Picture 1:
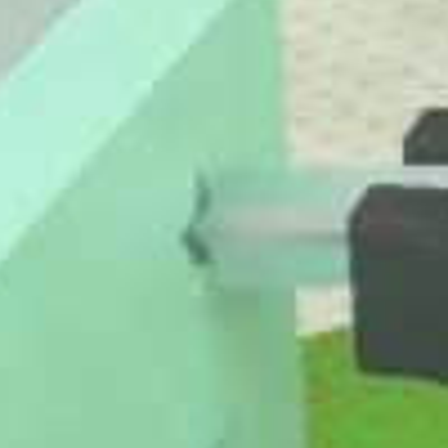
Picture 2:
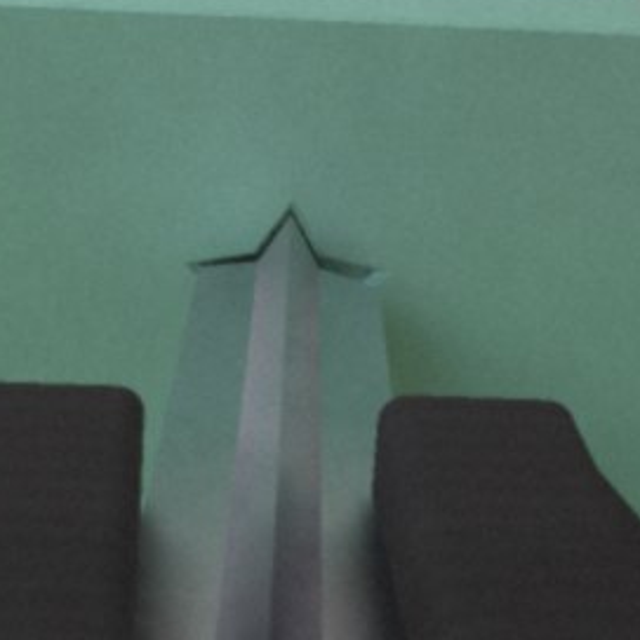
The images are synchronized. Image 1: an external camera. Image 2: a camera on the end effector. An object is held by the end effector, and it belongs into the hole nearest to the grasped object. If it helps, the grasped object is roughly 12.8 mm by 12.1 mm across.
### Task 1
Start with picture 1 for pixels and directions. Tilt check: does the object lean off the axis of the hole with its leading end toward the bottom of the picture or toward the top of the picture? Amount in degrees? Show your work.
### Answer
Leading end at x=222, y=226
10 mm back along its center line: x=305, y=225
If it were straight, that would be at x=311, y=233
The difference has a component of 6.7 px toward the top of the picture
At about 9.41 px/mm, that's 6.7 / 9.41 = 0.7 mm
Its tail end leans asin(0.7 / 10) = 4° that way, so its leading end points toward the bottom of the picture
So: 4° down
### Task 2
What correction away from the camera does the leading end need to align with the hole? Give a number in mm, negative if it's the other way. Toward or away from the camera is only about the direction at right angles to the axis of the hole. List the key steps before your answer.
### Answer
Picture 1: leading end at x=222, y=226, hole at x=203, y=232
Picture 2: leading end at x=286, y=305, hole at x=286, y=297
Let g be the gap along the axis, d the offset away from picture 1's camera, and s the offset downward in picture 1
s ≈ -0.8 mm
In picture 1 it looks 1.9 mm out along the axis: 0.95 g + 0.3 d = 1.9
In picture 2 it looks -0.1 mm across the axis (right is positive): 0.81 d - 0.58 s = -0.1
Solving: g = 2.2 mm, d = -0.7 mm
So: 0.7
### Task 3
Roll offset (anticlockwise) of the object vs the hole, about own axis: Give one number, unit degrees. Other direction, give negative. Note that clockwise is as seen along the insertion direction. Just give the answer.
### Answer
1
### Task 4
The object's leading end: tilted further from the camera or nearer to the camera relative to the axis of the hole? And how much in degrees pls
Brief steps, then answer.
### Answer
If it were straight, the object would be seen about 73° from end-on
It's seen about 62° from end-on
Its tail end leans 73 - 62 = 11° nearer to the camera, so its leading end points further from the camera
So: 11° further
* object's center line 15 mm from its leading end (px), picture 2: x=278, y=451
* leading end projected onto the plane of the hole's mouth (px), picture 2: x=283, y=284
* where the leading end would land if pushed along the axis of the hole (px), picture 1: x=202, y=225
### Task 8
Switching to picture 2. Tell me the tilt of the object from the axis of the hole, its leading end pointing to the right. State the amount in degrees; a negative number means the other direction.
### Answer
6
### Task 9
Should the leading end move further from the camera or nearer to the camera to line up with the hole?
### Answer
further
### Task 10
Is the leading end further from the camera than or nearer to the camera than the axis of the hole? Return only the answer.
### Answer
nearer
